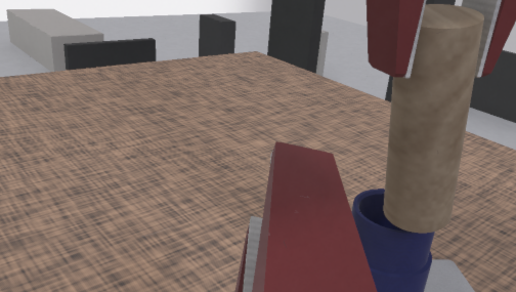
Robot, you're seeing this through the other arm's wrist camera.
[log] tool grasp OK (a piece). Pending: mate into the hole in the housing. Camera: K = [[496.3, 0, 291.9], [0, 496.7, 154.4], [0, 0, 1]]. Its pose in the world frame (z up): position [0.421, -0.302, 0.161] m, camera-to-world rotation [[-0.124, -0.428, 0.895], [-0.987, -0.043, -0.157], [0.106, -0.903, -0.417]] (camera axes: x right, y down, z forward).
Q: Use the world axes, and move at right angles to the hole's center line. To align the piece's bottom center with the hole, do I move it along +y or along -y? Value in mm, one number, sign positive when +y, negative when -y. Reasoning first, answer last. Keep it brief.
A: Move right ≈ -8.3 mm, along [-0.43, -0.90, 0.00]
Move to the far side ≈ 10.8 mm, along [0.90, -0.43, 0.00]
y: -8.3 × -0.9 + 10.8 × -0.43 = 2.8 mm
Answer: 2.8
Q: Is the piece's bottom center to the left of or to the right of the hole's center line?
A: right
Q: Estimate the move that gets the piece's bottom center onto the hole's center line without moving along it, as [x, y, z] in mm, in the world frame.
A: [13.3, 2.9, 0.0]
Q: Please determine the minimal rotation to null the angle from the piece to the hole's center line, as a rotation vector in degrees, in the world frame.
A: [9, 6, 0]
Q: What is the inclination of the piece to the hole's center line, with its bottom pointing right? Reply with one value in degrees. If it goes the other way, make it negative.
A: 6
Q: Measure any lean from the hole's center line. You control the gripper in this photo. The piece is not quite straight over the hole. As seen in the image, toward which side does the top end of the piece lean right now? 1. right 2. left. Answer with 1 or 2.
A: 2
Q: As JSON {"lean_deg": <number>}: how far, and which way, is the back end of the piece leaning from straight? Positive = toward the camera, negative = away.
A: {"lean_deg": 9}
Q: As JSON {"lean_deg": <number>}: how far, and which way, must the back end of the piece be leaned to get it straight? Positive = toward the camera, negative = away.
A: {"lean_deg": -9}
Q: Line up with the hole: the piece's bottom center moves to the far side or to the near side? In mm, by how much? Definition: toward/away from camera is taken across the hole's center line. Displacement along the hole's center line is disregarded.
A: far side, 10.8 mm
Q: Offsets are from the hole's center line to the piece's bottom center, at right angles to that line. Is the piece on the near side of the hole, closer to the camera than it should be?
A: Yes
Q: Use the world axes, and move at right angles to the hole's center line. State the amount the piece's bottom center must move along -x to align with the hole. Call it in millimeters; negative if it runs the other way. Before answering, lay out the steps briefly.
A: Move right ≈ -8.3 mm, along [-0.43, -0.90, 0.00]
Move to the far side ≈ 10.8 mm, along [0.90, -0.43, 0.00]
x: -8.3 × -0.43 + 10.8 × 0.9 = 13.3 mm
Answer: -13.3
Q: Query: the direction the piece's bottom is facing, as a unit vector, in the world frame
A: [0.10, -0.16, -0.98]
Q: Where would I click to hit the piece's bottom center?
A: (416, 211)
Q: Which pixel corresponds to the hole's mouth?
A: (395, 209)
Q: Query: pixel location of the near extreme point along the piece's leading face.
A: (413, 232)
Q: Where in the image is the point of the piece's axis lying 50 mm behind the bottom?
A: (431, 92)
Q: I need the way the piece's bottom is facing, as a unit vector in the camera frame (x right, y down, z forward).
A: [0.04, 0.85, 0.53]
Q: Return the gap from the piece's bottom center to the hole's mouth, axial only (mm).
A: 7.4 mm
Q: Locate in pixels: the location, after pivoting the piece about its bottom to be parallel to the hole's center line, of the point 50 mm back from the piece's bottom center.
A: (447, 86)
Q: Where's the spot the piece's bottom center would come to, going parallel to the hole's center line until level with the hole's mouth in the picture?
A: (412, 227)
